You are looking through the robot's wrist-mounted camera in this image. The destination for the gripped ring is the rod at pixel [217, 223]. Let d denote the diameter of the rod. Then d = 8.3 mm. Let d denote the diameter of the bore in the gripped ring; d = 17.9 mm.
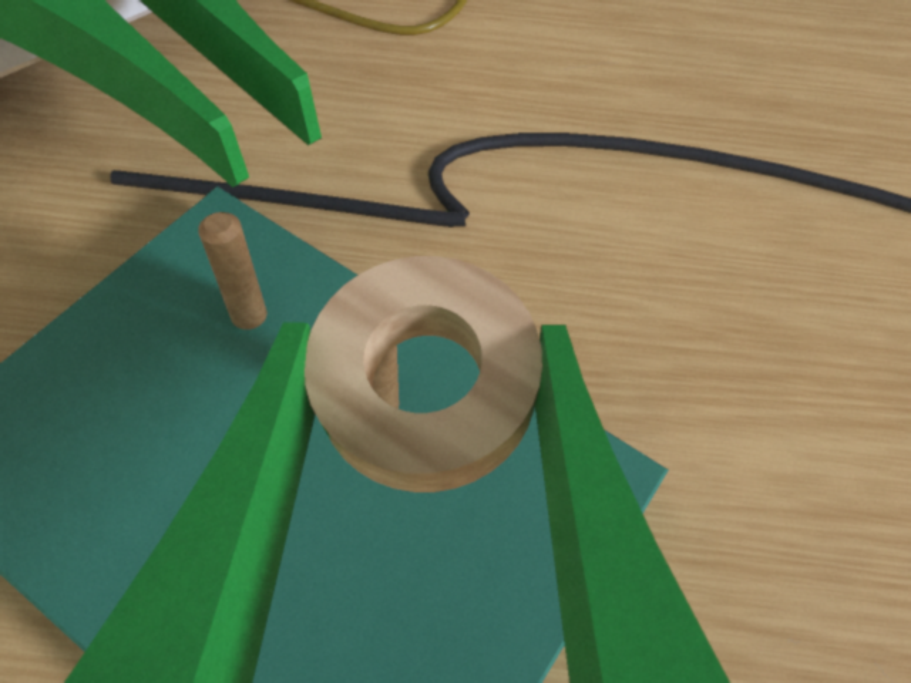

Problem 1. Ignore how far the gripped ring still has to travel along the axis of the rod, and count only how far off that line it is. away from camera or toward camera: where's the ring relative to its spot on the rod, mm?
toward camera, 49.2 mm
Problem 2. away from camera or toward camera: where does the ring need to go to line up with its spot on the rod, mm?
away from camera, 49.2 mm
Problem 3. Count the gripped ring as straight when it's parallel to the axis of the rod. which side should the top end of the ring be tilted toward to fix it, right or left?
right
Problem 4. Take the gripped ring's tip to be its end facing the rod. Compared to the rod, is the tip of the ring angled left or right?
Right.
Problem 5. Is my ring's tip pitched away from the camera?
Yes.
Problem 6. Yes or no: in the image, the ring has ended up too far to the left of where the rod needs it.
No
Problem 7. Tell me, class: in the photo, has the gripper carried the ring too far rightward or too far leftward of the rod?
It has carried it too far rightward.
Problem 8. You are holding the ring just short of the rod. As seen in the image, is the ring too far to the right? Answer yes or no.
Yes
